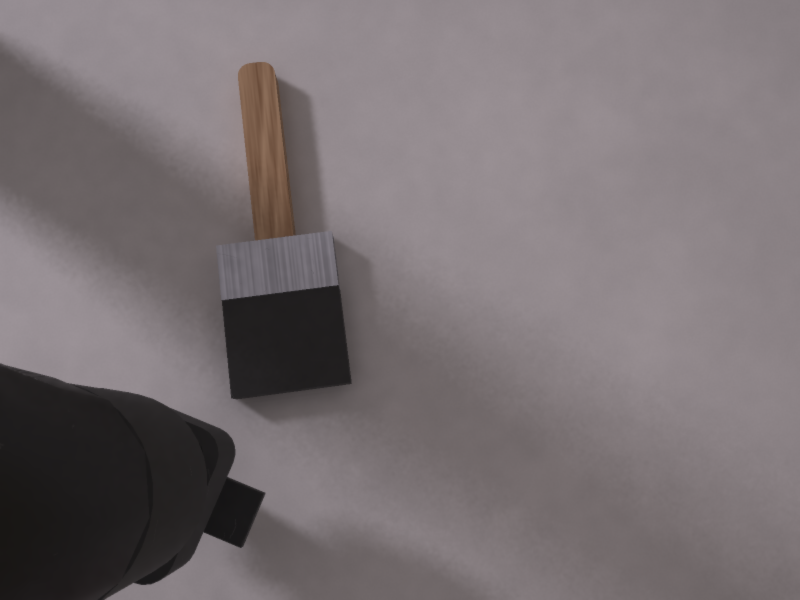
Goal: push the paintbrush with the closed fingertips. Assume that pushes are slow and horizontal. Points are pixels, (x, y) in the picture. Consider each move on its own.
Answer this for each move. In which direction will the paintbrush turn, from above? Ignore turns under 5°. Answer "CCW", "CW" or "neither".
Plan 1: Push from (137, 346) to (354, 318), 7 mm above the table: CCW
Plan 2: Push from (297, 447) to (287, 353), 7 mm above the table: neither
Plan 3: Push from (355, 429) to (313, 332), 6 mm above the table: neither
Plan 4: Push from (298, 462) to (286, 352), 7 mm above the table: neither
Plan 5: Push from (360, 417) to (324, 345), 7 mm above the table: neither
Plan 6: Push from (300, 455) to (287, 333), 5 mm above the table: neither
